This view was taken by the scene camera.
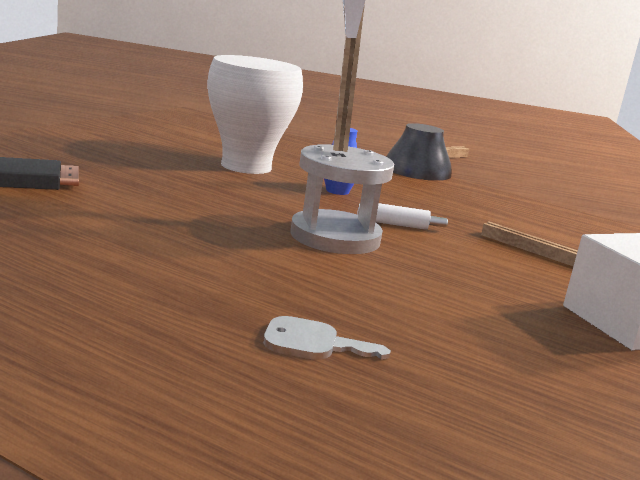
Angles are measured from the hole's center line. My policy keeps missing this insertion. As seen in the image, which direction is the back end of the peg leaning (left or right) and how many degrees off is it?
Left, 2 degrees

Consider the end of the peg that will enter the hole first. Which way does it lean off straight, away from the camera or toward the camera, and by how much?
Toward the camera, 8°
